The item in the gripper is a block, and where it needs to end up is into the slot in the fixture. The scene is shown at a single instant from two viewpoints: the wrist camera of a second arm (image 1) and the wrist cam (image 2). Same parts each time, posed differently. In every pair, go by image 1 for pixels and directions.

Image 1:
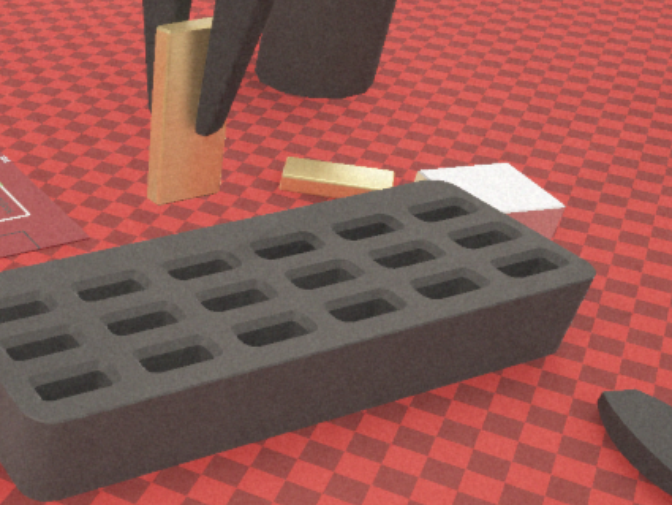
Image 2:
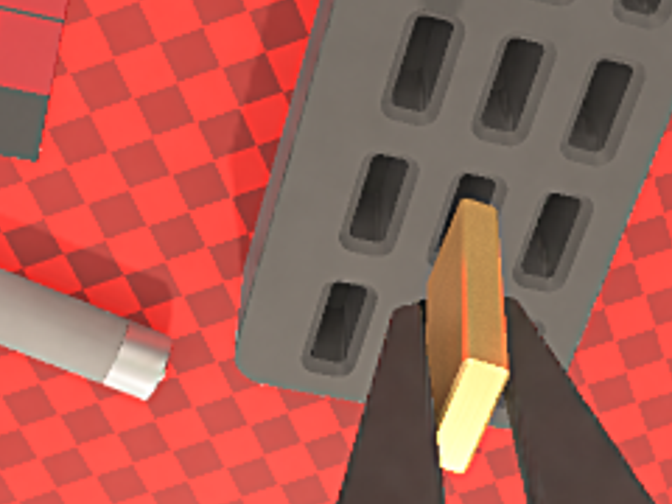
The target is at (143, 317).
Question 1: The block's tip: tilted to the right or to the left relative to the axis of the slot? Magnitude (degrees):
Right, 4°
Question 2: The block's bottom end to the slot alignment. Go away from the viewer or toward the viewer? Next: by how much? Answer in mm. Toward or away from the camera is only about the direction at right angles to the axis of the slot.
Toward, 14 mm
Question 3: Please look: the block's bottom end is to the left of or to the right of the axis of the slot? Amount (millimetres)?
Right, 6 mm
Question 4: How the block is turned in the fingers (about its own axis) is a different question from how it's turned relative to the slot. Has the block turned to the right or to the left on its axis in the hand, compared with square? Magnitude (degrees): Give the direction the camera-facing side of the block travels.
Left, 22°
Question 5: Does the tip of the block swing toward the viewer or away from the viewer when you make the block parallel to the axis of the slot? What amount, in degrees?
Away, 4°
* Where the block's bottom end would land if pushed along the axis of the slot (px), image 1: (167, 293)

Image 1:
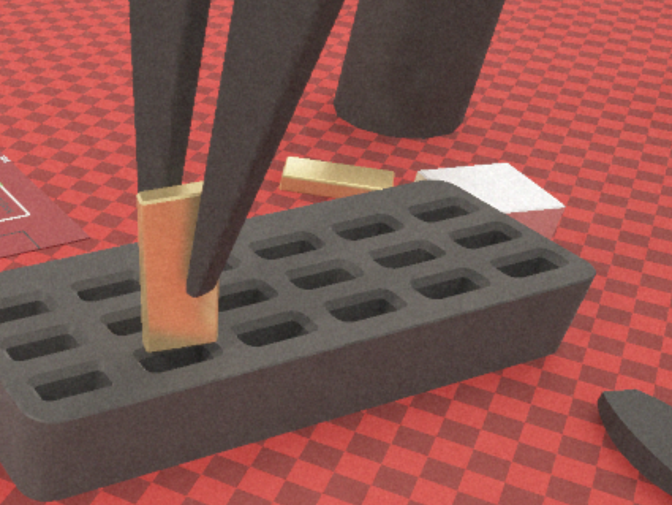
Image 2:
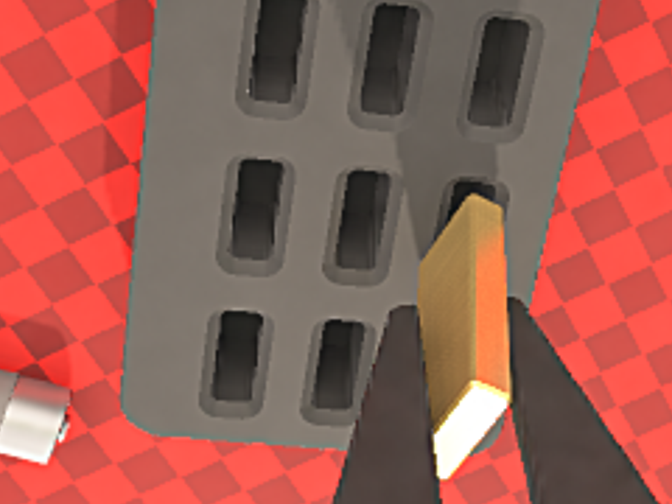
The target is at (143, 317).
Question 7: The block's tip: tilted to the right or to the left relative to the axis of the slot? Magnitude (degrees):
Right, 9°
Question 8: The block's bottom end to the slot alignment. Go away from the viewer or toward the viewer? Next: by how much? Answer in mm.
Away, 13 mm
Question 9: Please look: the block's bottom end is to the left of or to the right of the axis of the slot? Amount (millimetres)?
Right, 11 mm
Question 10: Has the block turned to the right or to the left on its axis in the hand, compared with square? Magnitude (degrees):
Left, 31°
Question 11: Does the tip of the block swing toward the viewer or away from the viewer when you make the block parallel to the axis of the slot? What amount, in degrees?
0°
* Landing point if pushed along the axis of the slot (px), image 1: (178, 348)
